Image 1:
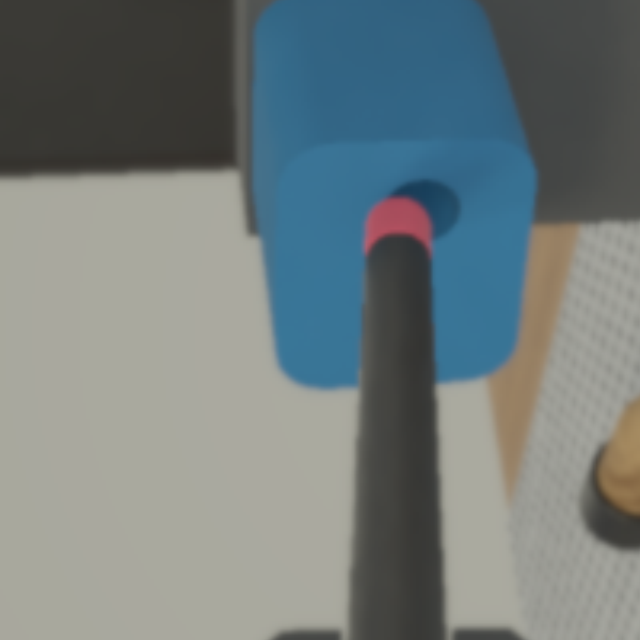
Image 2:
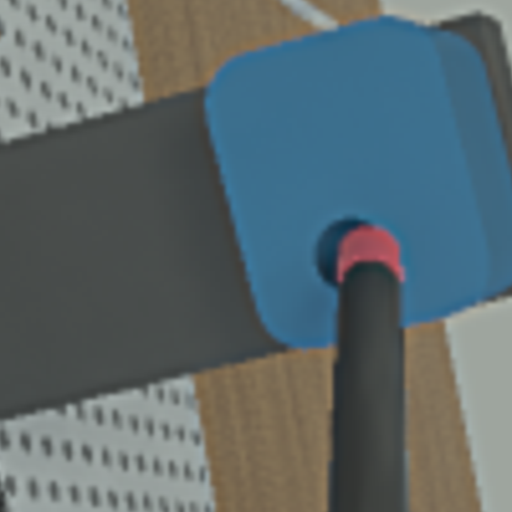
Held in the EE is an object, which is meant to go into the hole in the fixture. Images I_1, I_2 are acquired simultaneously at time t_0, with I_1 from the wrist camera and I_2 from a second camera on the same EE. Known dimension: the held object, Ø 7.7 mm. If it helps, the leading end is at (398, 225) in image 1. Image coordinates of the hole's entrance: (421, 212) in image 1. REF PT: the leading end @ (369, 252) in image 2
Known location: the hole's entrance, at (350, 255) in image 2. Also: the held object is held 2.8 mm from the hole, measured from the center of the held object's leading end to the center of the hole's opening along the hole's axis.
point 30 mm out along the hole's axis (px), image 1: (459, 376)
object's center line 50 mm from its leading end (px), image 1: (397, 396)
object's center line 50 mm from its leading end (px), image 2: (369, 413)
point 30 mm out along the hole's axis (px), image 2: (287, 272)
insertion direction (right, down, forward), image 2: [0.15, -0.12, 0.98]
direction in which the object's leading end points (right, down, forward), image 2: [-0.07, -0.38, 0.92]
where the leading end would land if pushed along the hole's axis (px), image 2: (374, 251)
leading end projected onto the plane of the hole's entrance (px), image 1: (395, 211)
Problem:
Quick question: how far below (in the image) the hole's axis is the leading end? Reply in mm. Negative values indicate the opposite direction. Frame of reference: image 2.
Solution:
-0.6
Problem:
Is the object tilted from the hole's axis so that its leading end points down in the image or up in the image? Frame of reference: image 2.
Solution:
up
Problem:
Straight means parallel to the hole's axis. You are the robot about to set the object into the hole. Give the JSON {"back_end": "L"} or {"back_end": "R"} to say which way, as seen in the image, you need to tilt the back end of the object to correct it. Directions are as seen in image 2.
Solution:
{"back_end": "L"}
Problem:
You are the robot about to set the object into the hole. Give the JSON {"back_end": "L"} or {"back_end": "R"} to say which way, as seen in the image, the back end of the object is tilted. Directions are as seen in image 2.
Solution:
{"back_end": "R"}
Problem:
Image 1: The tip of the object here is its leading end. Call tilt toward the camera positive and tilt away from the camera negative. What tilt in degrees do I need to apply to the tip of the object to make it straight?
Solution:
+20°
